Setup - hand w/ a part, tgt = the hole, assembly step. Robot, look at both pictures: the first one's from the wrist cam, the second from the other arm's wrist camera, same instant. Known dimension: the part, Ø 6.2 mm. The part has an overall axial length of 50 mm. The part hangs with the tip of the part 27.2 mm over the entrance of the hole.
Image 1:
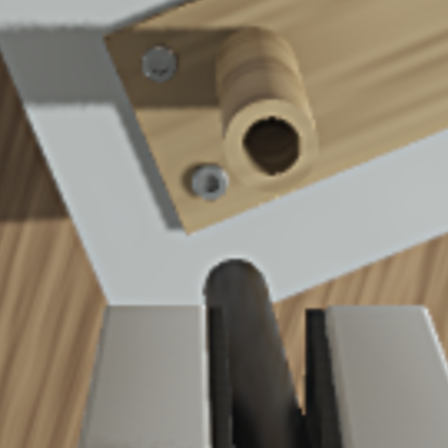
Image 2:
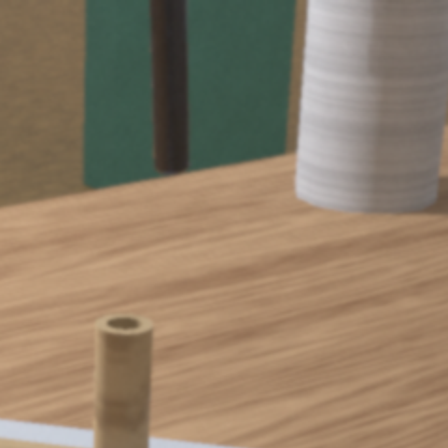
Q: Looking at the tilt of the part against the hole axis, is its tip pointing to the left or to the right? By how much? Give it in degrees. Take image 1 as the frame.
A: 2° left
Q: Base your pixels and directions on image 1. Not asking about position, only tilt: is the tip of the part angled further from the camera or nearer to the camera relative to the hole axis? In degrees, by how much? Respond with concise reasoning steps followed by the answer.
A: If it were straight, the part would be seen about 21° from end-on
It's seen about 17° from end-on
Its tail end leans 21 - 17 = 4° nearer to the camera, so its tip points further from the camera
So: 4° further
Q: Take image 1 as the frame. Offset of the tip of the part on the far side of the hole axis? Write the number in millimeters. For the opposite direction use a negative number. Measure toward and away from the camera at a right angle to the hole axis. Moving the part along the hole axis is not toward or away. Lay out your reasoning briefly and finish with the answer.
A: Image 1: tip at (234, 288), hole at (271, 146)
Image 2: tip at (171, 171), hole at (124, 323)
Let g be the gap along the axis, d the offset away from image 1's camera, and s the offset to the right in image 1
s ≈ -5.9 mm
In image 1 it looks 12.3 mm out along the axis: 0.3 g + 0.95 d + 0.04 s = 12.3
In image 2 it looks 26.0 mm out along the axis: 0.94 g + 0.31 d + 0.16 s = 26.0
Solving: g = 27.1 mm, d = 4.6 mm
So: 4.6
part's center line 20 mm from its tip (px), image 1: (250, 360)
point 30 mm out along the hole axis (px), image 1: (290, 241)
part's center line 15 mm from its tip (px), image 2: (170, 83)
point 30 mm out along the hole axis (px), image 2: (129, 156)
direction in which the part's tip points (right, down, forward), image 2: [0.05, 0.89, 0.45]
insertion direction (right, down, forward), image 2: [-0.01, 0.91, 0.42]
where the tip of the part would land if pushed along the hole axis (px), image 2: (166, 321)
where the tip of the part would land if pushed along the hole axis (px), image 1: (224, 195)
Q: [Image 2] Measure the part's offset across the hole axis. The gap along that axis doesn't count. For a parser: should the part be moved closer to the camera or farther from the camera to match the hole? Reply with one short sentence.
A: It should be moved closer to the camera.
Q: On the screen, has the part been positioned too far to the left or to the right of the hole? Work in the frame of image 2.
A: It has been positioned too far to the right.
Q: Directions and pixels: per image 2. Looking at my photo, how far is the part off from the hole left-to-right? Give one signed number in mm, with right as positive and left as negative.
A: +7.3 mm
